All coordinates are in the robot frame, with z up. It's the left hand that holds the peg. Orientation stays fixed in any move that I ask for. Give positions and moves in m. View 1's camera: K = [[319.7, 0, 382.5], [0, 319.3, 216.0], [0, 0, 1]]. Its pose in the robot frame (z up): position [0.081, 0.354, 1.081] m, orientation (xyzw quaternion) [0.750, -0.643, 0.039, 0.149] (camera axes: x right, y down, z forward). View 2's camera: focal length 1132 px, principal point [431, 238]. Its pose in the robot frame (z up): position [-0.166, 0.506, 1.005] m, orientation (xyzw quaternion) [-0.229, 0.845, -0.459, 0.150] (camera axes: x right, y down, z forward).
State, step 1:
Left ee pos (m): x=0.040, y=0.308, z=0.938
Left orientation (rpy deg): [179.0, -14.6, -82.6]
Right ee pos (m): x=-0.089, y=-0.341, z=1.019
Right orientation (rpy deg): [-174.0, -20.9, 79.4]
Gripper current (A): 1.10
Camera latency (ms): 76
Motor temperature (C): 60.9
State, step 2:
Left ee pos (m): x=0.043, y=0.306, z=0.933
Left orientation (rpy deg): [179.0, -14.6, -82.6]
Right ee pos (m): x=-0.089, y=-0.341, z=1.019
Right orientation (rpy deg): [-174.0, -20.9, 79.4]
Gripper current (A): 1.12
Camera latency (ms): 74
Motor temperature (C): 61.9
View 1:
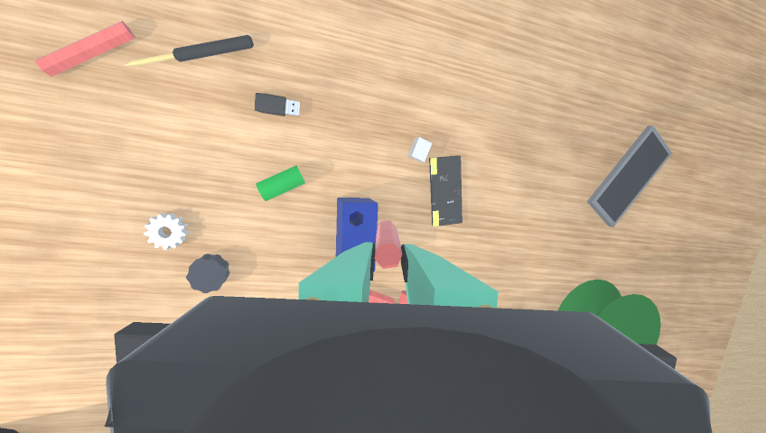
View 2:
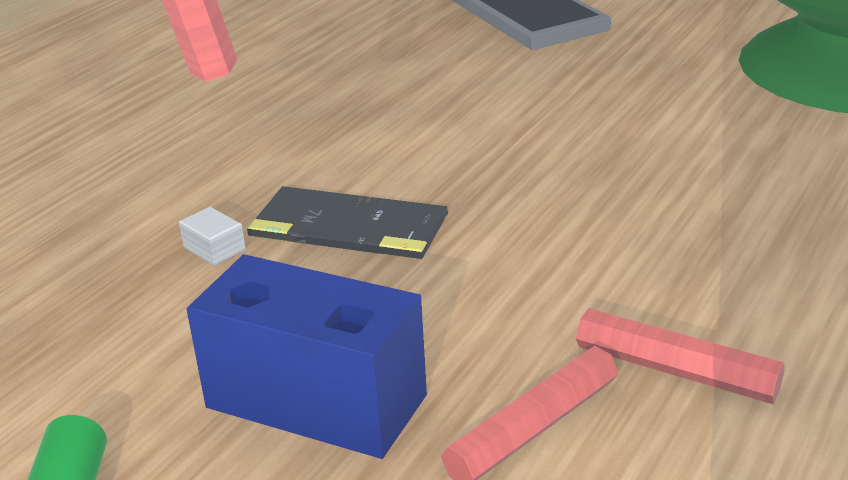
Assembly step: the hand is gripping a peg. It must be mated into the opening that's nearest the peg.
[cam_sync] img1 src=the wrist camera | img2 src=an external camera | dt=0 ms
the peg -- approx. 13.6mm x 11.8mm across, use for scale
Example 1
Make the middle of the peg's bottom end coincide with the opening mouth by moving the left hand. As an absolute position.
x=0.036, y=0.313, z=0.862

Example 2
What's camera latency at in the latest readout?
74 ms

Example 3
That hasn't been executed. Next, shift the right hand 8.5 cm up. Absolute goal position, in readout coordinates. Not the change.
x=-0.089, y=-0.341, z=1.104
